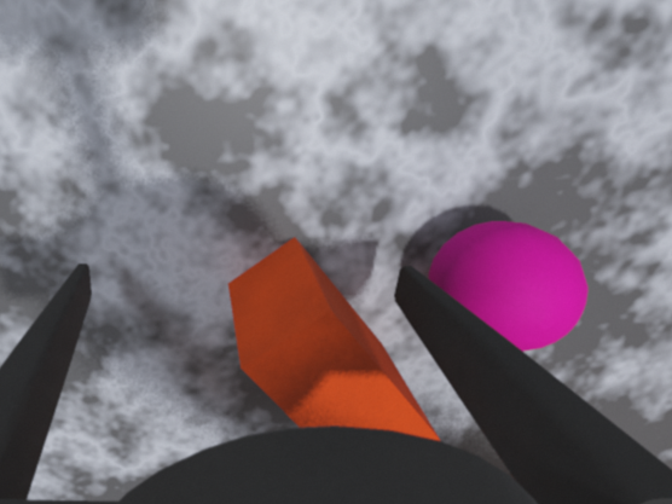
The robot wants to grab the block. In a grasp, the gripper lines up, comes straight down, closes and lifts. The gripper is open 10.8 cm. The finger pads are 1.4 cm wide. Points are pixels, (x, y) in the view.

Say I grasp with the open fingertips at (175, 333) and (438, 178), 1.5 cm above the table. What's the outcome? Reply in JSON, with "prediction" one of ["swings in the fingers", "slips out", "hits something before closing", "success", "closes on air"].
{"prediction": "success"}
